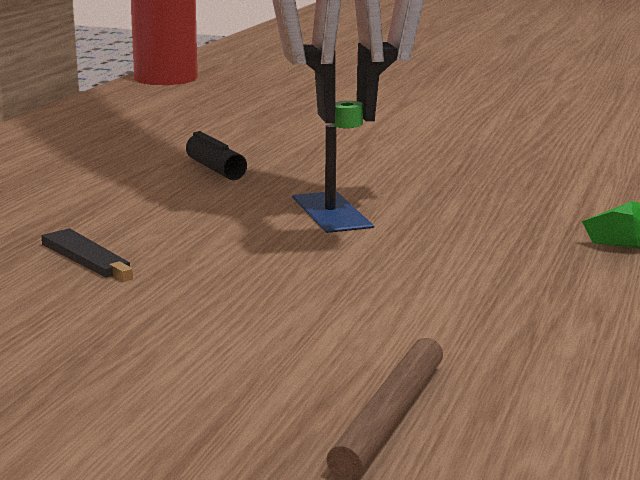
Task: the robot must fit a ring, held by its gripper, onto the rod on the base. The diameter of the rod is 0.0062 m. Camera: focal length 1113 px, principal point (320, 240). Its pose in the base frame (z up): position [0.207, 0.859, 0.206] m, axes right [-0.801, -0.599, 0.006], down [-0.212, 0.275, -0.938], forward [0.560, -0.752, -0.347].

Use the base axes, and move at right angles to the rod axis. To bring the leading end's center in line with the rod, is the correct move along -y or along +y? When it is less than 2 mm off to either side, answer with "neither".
+y

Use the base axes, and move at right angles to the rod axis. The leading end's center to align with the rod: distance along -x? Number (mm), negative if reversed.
-9

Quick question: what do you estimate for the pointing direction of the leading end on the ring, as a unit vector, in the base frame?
[-0.02, -0.03, -1.00]

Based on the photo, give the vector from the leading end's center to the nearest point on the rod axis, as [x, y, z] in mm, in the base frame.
[9.0, 3.0, 0.0]

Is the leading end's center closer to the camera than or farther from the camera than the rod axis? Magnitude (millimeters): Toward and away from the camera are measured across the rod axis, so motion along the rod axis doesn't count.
Can't tell exactly from this view: probably between 5 mm closer and 5 mm farther. A closer look or another angle would help.

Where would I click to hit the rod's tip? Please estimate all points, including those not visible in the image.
(331, 125)

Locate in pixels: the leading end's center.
(347, 124)

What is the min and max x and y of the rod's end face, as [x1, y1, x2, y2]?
[325, 124, 336, 126]

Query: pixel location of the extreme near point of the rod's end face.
(331, 126)

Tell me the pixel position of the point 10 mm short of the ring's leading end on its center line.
(347, 106)

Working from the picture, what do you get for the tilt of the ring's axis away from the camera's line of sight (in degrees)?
75

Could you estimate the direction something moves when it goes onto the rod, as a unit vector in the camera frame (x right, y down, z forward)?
[-0.01, 0.94, 0.35]

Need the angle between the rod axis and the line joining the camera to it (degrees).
76

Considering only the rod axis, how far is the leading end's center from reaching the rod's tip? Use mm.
1 mm

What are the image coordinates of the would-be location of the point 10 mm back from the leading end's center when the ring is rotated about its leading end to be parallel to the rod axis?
(347, 106)

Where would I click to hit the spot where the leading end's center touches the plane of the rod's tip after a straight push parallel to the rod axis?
(347, 127)
